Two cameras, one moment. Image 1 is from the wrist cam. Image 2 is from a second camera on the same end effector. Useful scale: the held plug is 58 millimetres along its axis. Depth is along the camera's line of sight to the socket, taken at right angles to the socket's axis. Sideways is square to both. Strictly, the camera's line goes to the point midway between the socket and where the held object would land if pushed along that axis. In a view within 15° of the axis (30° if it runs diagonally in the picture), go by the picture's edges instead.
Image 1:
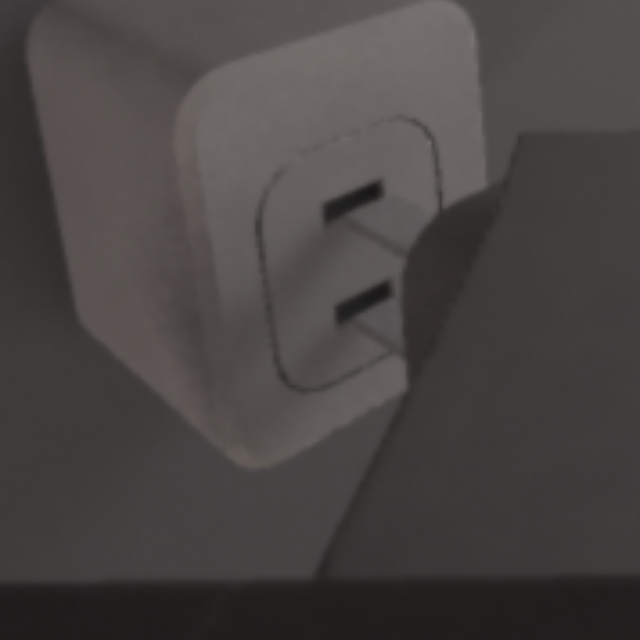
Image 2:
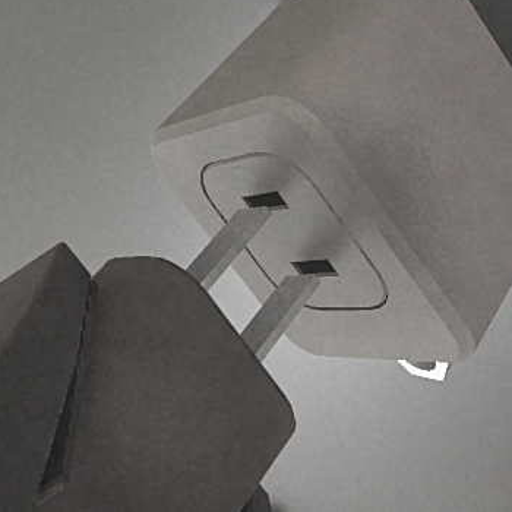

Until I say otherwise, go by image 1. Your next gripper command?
It's lined up and straight, so slide it straight in.
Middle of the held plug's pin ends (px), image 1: (372, 259)
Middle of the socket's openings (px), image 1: (359, 254)
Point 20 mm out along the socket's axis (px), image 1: (473, 321)
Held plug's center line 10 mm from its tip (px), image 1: (428, 292)
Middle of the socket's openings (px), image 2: (289, 236)
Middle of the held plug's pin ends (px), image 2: (280, 244)
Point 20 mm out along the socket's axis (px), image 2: (210, 337)
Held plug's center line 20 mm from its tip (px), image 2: (198, 346)
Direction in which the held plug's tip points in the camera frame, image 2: [0.61, -0.60, 0.52]
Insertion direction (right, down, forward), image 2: [0.60, -0.60, 0.53]
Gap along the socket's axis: 1.9 mm
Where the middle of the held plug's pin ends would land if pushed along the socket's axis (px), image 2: (287, 235)
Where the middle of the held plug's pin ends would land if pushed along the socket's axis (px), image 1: (362, 254)
